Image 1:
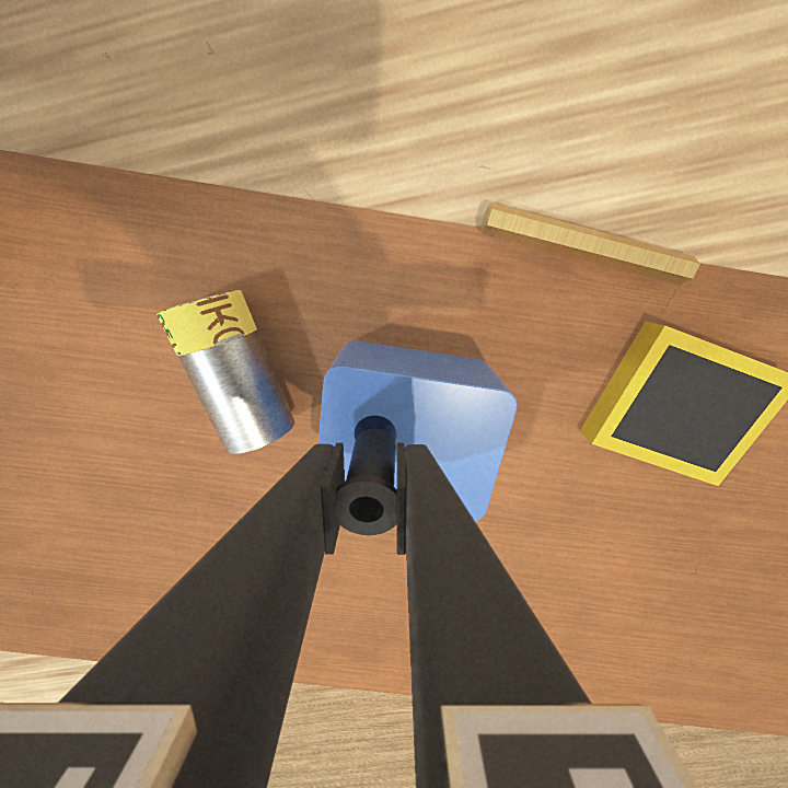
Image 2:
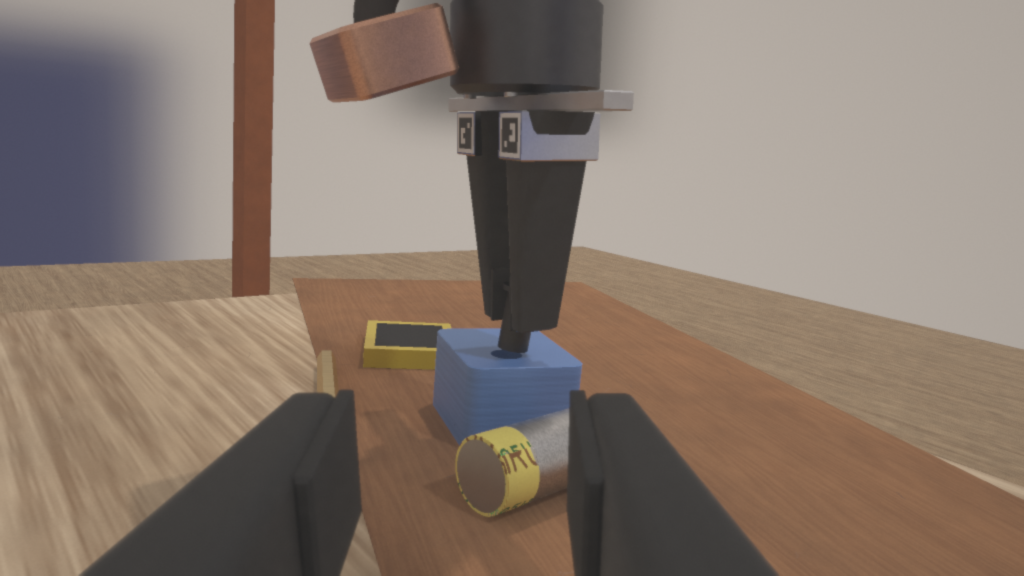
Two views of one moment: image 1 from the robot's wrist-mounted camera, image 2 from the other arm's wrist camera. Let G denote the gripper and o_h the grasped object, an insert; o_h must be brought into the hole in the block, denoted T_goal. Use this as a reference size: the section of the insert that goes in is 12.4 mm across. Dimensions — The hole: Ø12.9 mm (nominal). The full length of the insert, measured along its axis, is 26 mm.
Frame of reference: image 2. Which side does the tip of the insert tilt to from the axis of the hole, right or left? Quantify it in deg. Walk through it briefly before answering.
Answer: Tip at (512, 348)
10 mm back along its center line: (517, 324)
If it were straight, that would be at (514, 324)
The difference has a component of 2.4 px right
At about 2.5 px/mm, that's 2.4 / 2.5 = 1.0 mm
Its tail end leans asin(1.0 / 10) = 6° that way, so its tip points left
Answer: 6 degrees left
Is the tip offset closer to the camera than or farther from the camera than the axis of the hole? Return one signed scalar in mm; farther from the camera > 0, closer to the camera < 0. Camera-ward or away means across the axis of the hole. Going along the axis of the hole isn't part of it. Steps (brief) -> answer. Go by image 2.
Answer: Image 2: tip at (512, 348), hole at (506, 354)
Image 1: tip at (375, 446), hole at (375, 434)
Let g be the gap along the axis, d the offset away from image 2's camera, and s the offset to the right in image 2
s ≈ 2.3 mm
In image 2 it looks 2.6 mm out along the axis: 0.96 g + 0.28 d = 2.6
In image 1 it looks 0.4 mm across the axis (right is positive): 0.93 d - 0.36 s = 0.4
Solving: g = 2.3 mm, d = 1.3 mm
Answer: 1.3
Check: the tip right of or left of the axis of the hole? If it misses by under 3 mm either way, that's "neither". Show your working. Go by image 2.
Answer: Tip at (512, 348), hole at (506, 354)
Gap along the axis ≈ 2.4 mm
Pushed straight in, it lands at (512, 353)
Its miss has a component of 5.6 px right
Scale that way ≈ 2.48 px/mm
Offset = 5.6 / 2.48 = 2.3 mm
Answer: neither
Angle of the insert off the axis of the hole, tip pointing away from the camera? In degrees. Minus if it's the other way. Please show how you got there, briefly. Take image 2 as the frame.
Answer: Tip at (512, 348)
10 mm back along its center line: (517, 324)
If it were straight, that would be at (514, 324)
The difference has a component of 0.2 px farther from the camera
At about 0.61 px/mm, that's 0.2 / 0.61 = 0.3 mm
Its tail end leans asin(0.3 / 10) = 2° that way, so its tip points closer to the camera
Answer: -2
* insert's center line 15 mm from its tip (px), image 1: (370, 479)
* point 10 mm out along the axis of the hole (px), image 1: (373, 451)
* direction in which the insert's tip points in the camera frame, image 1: [0.03, -0.45, 0.89]
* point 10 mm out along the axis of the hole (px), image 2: (508, 330)
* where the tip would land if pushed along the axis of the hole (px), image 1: (375, 442)
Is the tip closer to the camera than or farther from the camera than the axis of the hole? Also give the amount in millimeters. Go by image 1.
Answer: 2.6 mm farther
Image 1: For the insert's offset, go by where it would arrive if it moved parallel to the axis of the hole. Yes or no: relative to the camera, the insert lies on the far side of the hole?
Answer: Yes
